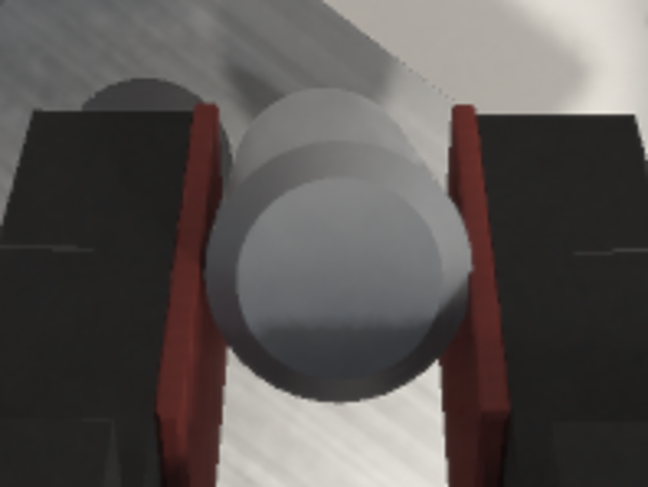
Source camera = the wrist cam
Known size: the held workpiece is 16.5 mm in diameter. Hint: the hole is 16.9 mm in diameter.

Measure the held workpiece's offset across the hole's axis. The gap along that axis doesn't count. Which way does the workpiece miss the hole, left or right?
right

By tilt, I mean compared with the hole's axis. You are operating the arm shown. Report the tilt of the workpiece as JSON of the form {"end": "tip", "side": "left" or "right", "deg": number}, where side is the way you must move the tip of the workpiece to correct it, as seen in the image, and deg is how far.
{"end": "tip", "side": "right", "deg": 2}

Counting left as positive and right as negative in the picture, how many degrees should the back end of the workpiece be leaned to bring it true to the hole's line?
2°

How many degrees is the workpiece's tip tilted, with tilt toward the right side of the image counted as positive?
-2°
